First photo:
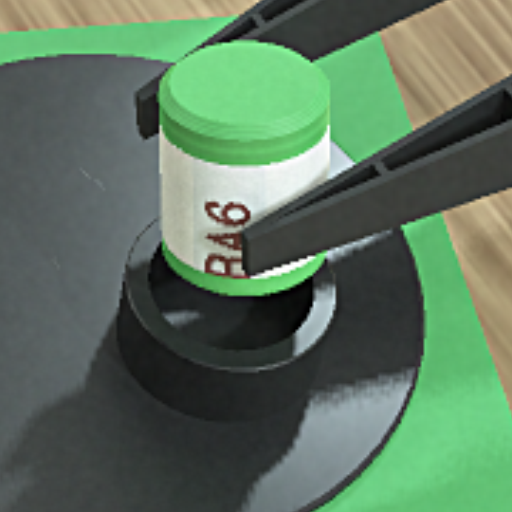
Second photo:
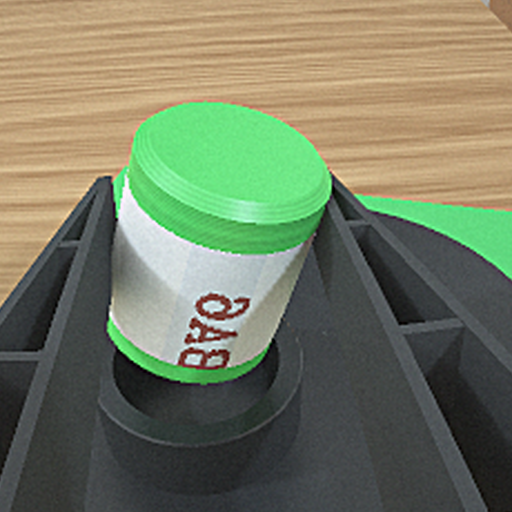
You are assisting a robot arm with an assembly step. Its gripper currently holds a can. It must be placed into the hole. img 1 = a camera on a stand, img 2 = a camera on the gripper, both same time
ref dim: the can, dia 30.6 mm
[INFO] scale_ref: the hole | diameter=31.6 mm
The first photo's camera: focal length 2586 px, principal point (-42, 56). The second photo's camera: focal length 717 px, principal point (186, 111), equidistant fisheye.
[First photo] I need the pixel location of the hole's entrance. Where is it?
(231, 282)

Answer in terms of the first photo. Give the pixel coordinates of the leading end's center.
(244, 251)

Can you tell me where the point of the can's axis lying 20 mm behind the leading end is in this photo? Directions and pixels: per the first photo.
(244, 164)

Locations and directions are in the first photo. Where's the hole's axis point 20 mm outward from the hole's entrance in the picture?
(246, 216)

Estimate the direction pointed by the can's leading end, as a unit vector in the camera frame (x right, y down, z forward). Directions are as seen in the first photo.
[0.06, 0.84, 0.54]

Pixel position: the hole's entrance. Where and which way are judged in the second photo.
(195, 359)

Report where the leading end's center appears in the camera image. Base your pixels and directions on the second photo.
(185, 323)

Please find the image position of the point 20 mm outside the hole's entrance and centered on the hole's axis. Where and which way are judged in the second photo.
(187, 281)

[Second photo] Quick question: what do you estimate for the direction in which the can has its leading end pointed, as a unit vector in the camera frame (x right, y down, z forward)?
[-0.20, 0.85, 0.48]

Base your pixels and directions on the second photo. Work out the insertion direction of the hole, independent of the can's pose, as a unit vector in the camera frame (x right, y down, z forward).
[0.08, 0.88, 0.47]

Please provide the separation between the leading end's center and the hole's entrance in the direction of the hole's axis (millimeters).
10.3 mm

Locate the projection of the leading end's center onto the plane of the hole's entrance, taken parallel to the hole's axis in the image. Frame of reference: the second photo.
(189, 361)

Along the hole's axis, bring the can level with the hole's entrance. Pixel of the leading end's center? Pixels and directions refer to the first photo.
(236, 285)

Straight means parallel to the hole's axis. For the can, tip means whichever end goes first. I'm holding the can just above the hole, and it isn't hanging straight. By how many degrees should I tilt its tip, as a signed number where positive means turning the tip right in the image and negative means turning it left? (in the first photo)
-10°

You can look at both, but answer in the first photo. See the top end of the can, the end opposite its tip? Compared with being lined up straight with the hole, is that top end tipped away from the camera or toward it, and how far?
Away from the camera, 13 degrees.

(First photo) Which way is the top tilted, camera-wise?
Away from the camera.

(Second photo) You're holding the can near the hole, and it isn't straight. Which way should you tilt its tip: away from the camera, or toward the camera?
toward

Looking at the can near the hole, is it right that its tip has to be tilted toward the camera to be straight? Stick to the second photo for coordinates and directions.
Yes
